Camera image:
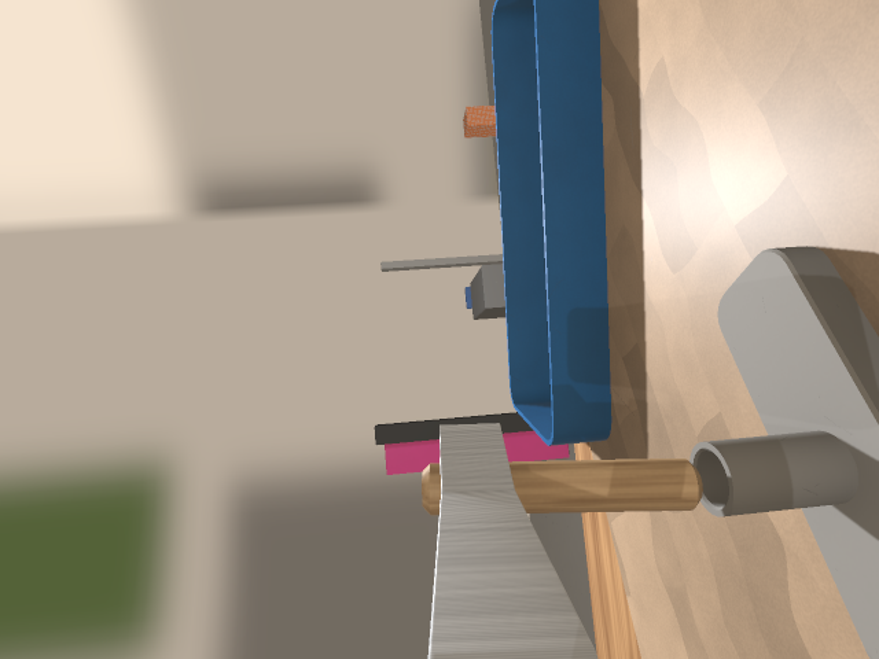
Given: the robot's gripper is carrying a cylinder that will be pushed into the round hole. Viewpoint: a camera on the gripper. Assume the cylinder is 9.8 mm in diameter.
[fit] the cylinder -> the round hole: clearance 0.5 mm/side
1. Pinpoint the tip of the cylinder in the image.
[694, 483]
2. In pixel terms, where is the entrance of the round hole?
[710, 478]
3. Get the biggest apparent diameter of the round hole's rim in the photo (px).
59 px
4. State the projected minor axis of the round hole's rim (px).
29 px
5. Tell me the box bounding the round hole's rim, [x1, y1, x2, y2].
[694, 450, 727, 507]
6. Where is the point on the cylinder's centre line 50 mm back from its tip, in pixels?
[439, 488]
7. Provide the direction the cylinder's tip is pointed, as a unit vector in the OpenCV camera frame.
[1.00, -0.02, -0.02]
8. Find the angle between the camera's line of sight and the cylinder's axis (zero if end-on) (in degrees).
66°
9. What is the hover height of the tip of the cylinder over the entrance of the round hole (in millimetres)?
3 mm
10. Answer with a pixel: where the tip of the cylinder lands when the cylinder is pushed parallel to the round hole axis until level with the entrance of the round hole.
[711, 482]
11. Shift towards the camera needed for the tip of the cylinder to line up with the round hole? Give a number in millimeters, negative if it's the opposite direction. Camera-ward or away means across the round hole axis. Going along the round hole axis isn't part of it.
0
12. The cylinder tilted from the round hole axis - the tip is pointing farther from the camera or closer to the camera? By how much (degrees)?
closer, 4°
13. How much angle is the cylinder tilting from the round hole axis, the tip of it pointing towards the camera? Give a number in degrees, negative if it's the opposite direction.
4
